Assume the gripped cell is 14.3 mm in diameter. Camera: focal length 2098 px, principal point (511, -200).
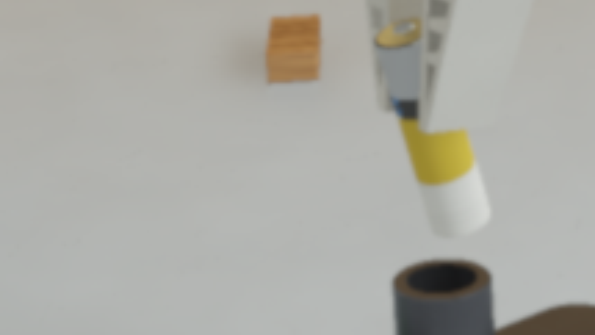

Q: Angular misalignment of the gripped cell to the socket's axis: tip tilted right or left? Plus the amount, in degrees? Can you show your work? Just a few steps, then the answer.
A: Tip at (460, 221)
50 mm back along its center line: (404, 31)
If it were straight, that would be at (449, 14)
The difference has a component of 45.9 px left
At about 4.44 px/mm, that's 45.9 / 4.44 = 10.3 mm
Its rear end leans asin(10.3 / 50) = 12° that way, so its tip points right
Answer: 12° right
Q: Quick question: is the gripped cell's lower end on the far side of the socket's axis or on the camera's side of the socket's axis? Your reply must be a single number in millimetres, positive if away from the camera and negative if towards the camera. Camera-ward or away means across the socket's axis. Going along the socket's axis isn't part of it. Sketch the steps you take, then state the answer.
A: Tip at (460, 221), socket at (441, 278)
Gap along the axis ≈ 12.4 mm
Pushed straight in, it lands at (463, 271)
Its miss has a component of 5.4 px away from the camera
Scale that way ≈ 1.8 px/mm
Offset = 5.4 / 1.8 = 3.0 mm
Answer: 3.0
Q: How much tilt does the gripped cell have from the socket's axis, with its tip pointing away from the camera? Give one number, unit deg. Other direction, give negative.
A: 7
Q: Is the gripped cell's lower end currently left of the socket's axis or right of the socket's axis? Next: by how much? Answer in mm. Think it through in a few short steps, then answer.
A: Tip at (460, 221), socket at (441, 278)
Gap along the axis ≈ 12.4 mm
Pushed straight in, it lands at (463, 271)
Its miss has a component of 22.2 px right
Scale that way ≈ 4.31 px/mm
Offset = 22.2 / 4.31 = 5.2 mm
Answer: 5.2 mm right
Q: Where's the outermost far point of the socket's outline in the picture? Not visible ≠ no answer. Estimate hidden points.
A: (441, 263)
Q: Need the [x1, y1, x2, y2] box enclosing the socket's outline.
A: [405, 263, 477, 293]
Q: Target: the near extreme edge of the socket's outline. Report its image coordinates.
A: (442, 293)
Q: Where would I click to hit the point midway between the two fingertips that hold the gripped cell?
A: (435, 117)
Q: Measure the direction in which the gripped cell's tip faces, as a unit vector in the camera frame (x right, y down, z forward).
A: [0.25, 0.91, 0.32]
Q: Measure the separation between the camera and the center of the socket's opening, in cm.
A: 49.8 cm
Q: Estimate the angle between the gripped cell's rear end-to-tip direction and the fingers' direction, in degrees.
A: 23
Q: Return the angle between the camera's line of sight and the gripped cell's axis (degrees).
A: 61
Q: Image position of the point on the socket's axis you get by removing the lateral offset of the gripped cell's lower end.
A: (438, 228)
